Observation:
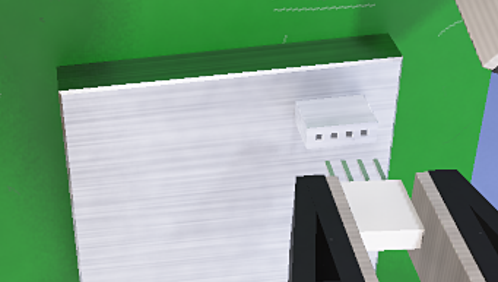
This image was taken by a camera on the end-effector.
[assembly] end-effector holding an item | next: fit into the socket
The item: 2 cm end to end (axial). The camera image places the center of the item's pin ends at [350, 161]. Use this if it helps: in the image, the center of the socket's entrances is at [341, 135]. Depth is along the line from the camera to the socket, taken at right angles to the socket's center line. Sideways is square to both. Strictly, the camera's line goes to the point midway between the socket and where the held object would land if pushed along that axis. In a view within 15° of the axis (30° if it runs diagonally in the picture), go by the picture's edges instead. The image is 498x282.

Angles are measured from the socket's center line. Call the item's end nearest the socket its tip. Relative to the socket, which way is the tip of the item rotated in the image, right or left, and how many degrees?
Right, 2 degrees
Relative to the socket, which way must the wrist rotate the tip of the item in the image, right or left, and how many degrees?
Left, 2 degrees
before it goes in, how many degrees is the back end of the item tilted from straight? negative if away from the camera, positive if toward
+3°
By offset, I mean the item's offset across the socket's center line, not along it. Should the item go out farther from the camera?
Yes
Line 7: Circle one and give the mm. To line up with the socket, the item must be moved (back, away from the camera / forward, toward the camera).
Back, away from the camera, 2 mm
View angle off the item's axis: 38°
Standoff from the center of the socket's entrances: 9 mm
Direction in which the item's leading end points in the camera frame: [0.00, -0.55, 0.84]
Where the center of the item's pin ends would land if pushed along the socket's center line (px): [335, 129]
